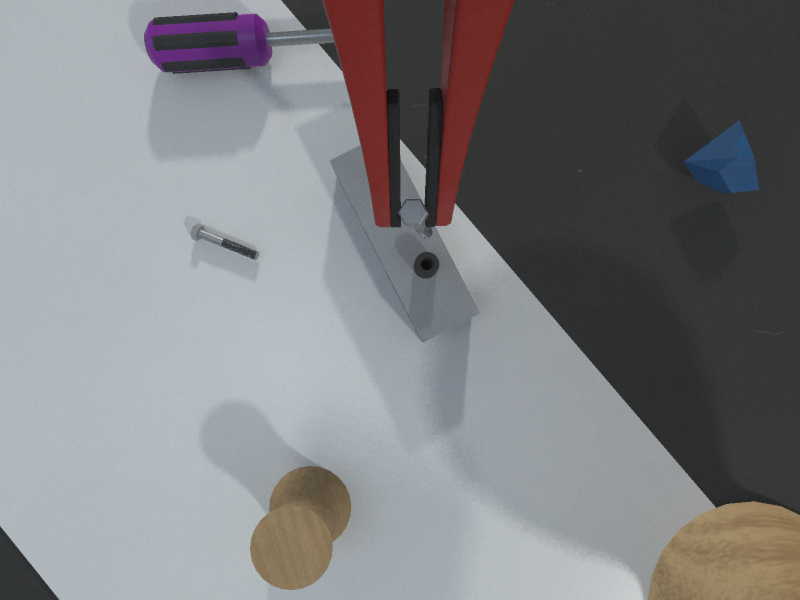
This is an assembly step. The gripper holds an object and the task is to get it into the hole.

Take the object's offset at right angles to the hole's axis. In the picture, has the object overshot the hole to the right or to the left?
It has overshot to the left.
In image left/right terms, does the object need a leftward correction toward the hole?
No
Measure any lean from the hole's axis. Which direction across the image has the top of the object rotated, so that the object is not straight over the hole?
Left
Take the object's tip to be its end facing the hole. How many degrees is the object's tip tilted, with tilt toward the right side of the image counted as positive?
10°
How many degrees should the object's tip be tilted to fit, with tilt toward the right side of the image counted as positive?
-10°
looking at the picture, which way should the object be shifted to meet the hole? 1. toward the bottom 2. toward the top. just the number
1
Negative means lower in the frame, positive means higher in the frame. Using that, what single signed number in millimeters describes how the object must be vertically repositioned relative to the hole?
-5.3 mm
